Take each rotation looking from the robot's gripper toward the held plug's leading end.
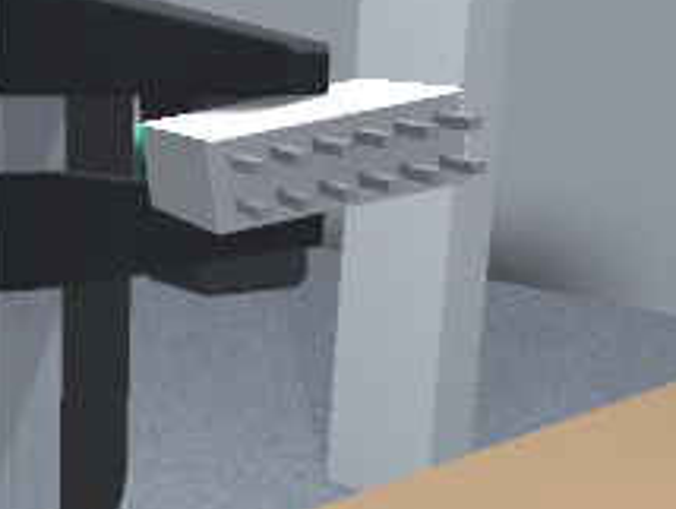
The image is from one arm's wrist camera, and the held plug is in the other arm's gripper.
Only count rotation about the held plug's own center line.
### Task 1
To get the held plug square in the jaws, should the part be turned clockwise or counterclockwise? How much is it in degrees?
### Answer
11.2° counterclockwise
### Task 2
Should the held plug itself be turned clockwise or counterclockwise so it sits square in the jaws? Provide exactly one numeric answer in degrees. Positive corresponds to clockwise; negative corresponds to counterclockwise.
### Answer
-11.2
